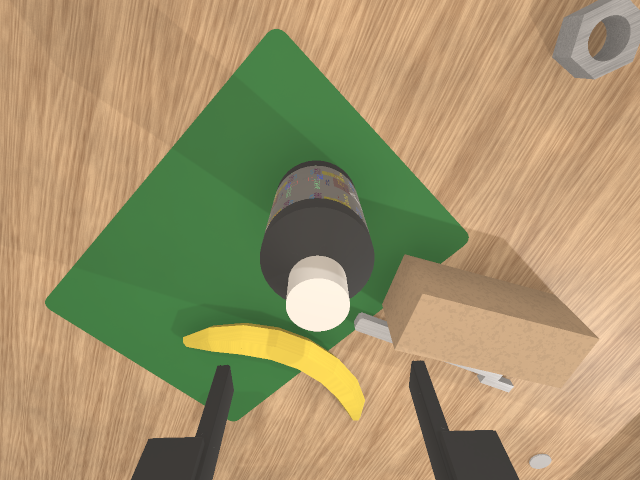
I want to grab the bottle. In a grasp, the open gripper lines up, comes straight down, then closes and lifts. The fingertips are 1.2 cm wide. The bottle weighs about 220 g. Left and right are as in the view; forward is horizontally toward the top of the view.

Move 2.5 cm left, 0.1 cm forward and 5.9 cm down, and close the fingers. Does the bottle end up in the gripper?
No.
